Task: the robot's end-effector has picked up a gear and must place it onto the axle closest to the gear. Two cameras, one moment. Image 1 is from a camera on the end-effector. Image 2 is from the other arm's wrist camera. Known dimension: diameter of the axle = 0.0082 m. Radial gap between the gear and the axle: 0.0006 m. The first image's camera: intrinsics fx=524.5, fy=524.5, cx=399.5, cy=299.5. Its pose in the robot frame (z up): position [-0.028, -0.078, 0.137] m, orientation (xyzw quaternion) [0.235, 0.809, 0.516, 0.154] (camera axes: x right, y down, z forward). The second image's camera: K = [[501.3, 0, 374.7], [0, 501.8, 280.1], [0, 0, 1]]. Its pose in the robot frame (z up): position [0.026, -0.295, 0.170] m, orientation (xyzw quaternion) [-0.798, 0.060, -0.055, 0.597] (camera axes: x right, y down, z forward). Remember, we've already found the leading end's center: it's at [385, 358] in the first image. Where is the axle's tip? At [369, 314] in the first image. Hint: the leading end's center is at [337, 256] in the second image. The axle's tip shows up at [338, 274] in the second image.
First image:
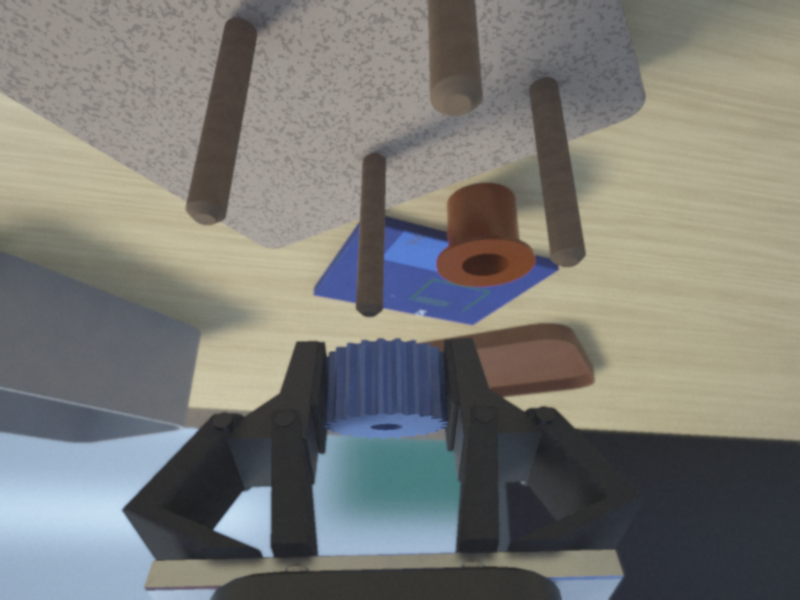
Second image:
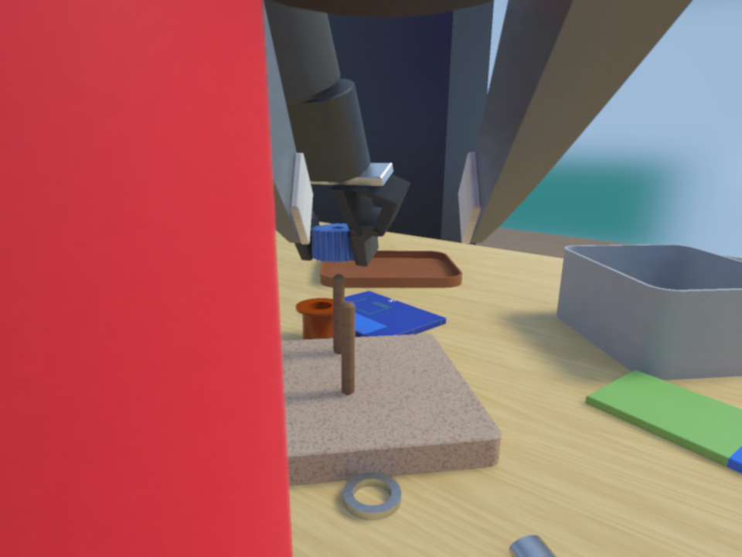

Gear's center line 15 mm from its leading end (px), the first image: [386, 408]
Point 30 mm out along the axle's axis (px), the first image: [365, 416]
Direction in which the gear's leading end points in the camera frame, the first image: [-0.02, -0.91, 0.42]
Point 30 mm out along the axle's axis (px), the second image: [338, 231]
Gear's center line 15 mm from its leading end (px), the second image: [337, 235]
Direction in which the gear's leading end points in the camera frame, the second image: [0.01, 0.96, 0.27]
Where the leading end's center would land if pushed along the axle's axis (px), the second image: [338, 271]
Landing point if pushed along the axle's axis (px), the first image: [386, 325]

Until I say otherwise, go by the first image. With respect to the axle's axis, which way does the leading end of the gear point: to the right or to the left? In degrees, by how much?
2° left

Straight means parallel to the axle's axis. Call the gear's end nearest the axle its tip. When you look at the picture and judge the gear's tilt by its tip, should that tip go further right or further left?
The tip should go further right.

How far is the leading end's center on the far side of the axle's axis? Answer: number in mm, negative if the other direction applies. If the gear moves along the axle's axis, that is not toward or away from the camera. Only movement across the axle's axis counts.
8.1

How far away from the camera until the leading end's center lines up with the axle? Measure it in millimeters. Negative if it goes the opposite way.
-8.1
